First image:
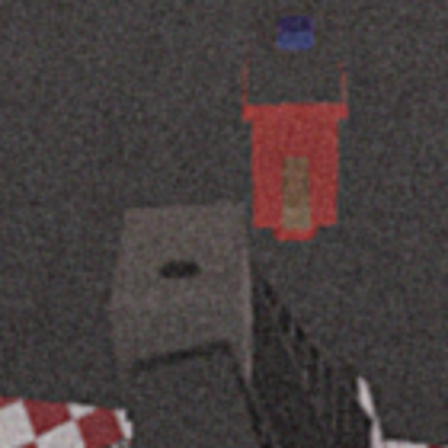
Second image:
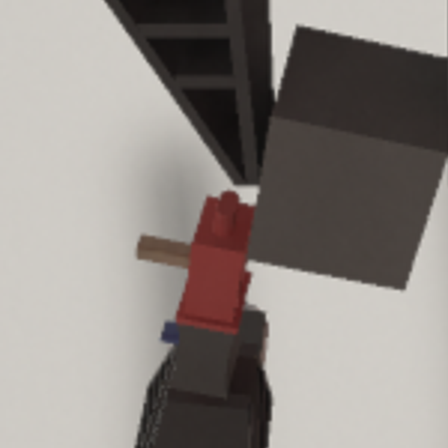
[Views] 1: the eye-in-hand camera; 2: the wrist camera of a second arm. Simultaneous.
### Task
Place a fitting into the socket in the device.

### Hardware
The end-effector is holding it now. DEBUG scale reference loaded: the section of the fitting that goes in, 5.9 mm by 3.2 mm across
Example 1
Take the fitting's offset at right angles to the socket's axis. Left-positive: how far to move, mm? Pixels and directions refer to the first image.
16.4 mm
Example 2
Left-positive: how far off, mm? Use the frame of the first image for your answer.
-16.4 mm
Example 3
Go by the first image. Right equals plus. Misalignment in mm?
16.4 mm
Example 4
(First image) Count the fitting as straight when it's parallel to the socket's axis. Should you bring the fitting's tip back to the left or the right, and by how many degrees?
The right, 2°
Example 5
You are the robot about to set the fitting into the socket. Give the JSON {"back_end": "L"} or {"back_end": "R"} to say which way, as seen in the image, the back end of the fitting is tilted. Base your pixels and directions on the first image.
{"back_end": "R"}
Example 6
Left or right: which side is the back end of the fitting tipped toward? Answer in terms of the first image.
Right
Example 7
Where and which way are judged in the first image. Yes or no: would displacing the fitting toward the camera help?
No
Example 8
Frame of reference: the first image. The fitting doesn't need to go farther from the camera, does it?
Yes, it does.
